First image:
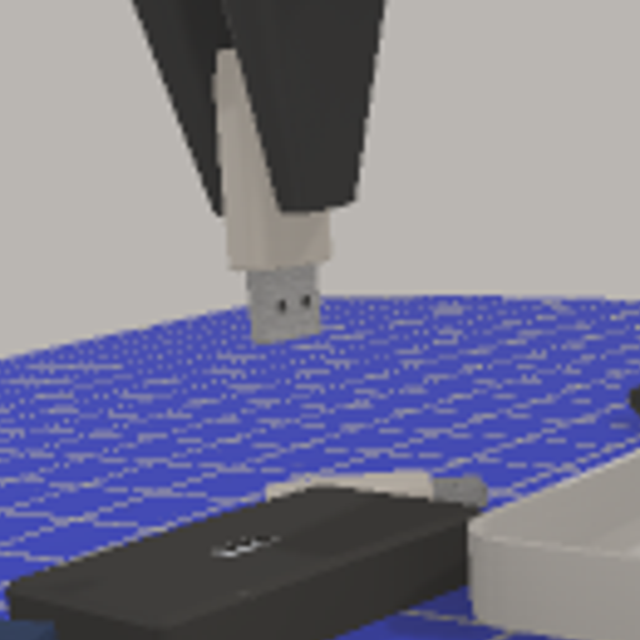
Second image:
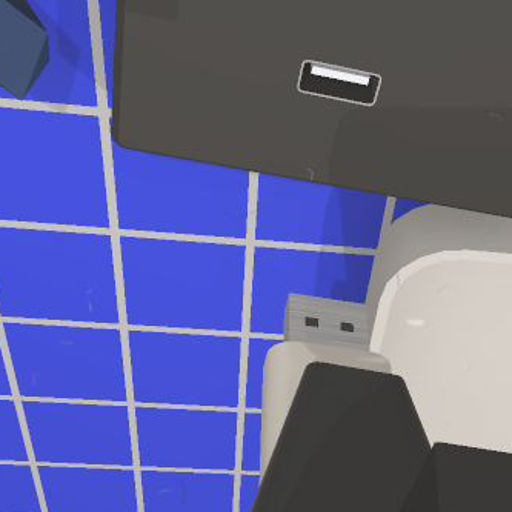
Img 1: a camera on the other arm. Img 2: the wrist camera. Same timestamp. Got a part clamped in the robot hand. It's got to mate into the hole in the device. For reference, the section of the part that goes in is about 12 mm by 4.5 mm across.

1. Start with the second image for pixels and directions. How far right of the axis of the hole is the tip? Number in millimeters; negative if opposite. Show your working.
Tip at [325, 308], hole at [339, 83]
Gap along the axis ≈ 37.3 mm
Pushed straight in, it lands at [321, 161]
Its miss has a component of 21.2 px left
Scale that way ≈ 5.82 px/mm
Offset = 21.2 / 5.82 = 3.6 mm
Answer: -3.6
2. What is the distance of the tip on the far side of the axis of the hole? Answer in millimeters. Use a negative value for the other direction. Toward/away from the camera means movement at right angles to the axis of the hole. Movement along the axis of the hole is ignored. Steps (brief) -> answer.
The second image: tip at [325, 308], hole at [339, 83]
The first image: tip at [287, 338], hole at [242, 546]
Let g be the gap along the axis, d the offset away from the second image's camera, and s the offset to the right in the second image
s ≈ -3.6 mm
In the second image it looks 31.9 mm out along the axis: 0.51 g + 0.86 d + 0.02 s = 31.9
In the first image it looks 33.2 mm out along the axis: 0.97 g - 0.14 d + 0.21 s = 33.2
Solving: g = 37.2 mm, d = 15.1 mm
Answer: +15.1
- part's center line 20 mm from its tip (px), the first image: [277, 217]
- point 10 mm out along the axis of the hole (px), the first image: [237, 491]
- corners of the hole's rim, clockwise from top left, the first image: [205, 553], [259, 535], [278, 539], [225, 556]
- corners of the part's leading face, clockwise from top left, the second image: [289, 291], [367, 303], [359, 324], [283, 312]
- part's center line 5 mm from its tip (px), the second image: [326, 331]
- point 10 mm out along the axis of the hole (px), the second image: [341, 117]
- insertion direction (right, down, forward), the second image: [-0.04, -0.78, 0.63]
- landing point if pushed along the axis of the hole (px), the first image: [305, 556]
